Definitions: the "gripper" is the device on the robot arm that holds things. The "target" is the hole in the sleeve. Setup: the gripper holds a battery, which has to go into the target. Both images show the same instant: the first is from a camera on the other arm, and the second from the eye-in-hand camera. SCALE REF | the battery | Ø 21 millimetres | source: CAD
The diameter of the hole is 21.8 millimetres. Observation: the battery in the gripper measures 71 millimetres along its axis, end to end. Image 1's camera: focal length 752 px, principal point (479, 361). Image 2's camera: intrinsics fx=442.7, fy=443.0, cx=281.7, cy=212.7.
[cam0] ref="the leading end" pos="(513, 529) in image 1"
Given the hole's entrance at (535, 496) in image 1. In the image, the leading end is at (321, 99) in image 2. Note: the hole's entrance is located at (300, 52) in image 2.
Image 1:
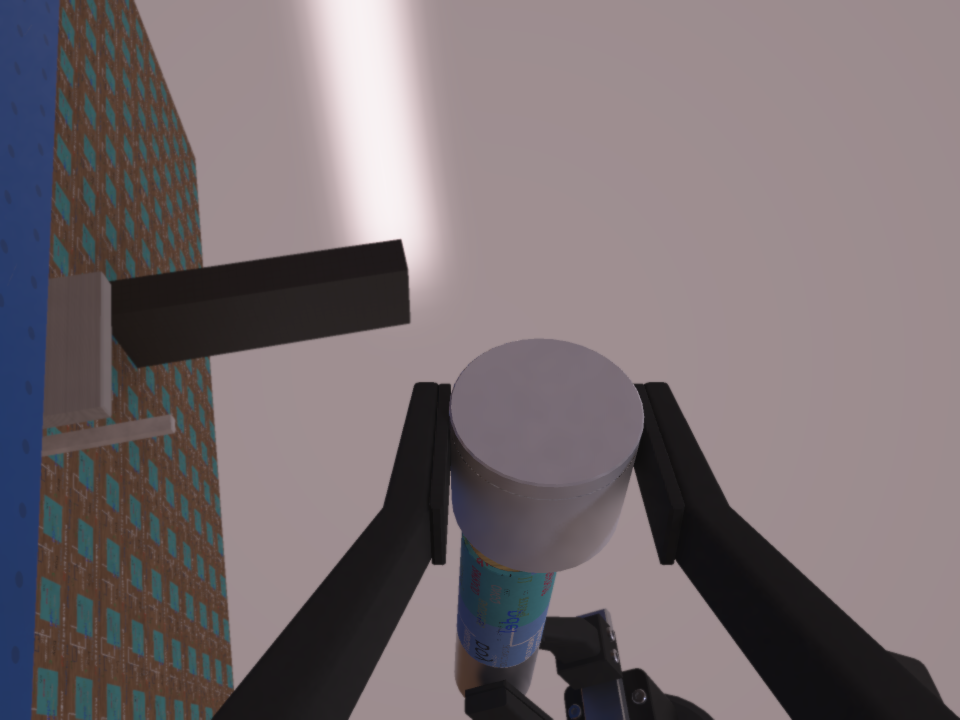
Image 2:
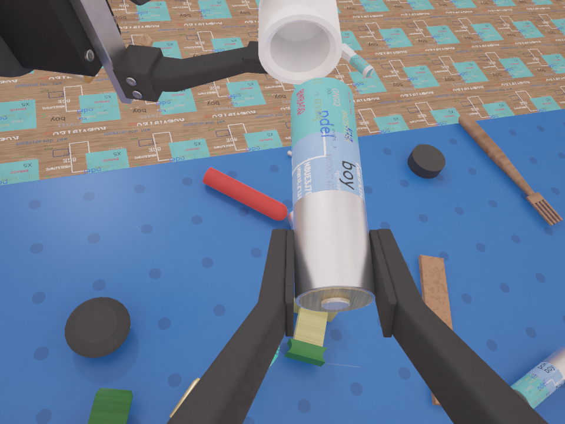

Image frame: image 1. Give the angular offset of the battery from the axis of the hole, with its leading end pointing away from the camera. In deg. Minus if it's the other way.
+1
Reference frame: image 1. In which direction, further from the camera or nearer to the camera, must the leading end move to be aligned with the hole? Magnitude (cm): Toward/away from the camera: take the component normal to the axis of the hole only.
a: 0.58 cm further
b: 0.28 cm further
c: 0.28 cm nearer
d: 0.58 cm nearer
d
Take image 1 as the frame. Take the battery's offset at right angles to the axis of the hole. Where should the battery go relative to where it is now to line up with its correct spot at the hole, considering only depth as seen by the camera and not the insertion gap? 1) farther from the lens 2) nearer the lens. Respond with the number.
2
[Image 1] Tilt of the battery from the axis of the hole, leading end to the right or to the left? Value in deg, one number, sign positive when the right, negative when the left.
+2
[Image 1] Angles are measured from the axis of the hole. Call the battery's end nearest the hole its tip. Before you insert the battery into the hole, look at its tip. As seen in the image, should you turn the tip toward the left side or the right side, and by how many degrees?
The left side, 2 degrees
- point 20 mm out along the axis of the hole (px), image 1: (529, 553)
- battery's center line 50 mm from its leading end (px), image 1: (497, 638)
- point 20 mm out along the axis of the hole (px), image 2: (302, 91)
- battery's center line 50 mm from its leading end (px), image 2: (330, 232)
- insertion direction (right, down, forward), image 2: [-0.02, -0.85, 0.52]
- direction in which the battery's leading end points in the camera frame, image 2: [-0.01, -0.87, 0.49]
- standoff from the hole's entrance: 2.13 cm
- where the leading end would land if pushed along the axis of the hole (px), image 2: (317, 57)
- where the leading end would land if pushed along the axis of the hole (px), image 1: (518, 467)
